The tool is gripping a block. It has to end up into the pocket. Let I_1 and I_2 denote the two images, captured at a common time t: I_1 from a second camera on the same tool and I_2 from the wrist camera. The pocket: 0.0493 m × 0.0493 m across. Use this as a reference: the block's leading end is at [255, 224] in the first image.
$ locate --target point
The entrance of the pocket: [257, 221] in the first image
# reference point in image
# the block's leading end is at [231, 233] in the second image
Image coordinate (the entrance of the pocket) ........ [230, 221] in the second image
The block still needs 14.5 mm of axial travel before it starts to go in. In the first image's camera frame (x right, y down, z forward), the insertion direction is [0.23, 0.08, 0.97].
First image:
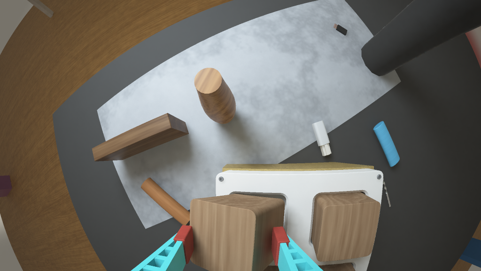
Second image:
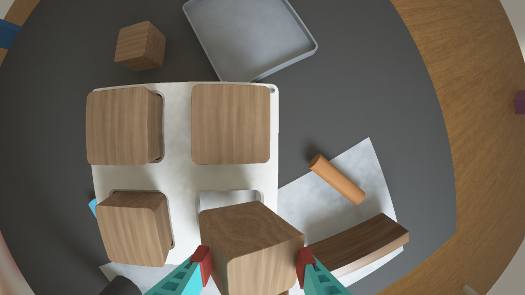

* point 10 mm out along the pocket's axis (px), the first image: [255, 225]
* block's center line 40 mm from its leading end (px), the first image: [225, 238]
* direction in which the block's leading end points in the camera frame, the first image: [0.52, 0.19, 0.84]
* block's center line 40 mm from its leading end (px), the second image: [260, 267]
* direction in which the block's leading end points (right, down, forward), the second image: [-0.52, -0.19, 0.84]
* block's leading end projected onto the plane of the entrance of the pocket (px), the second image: [230, 224]
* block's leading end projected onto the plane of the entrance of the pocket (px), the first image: [257, 218]

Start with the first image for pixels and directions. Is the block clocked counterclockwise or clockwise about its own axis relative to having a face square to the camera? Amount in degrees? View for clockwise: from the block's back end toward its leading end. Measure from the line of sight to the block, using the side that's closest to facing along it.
clockwise, 35°

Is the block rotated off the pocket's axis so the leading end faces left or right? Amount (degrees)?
right, 19°

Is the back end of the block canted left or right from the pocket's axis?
left

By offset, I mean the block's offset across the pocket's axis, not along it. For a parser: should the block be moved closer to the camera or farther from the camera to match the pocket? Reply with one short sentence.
It should be moved farther from the camera.

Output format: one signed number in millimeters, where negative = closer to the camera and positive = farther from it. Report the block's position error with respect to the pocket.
-3

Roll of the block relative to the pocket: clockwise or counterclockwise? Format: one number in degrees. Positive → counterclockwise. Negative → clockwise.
0

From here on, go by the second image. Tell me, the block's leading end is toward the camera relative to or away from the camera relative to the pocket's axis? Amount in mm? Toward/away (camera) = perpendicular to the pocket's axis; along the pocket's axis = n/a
away, 3 mm
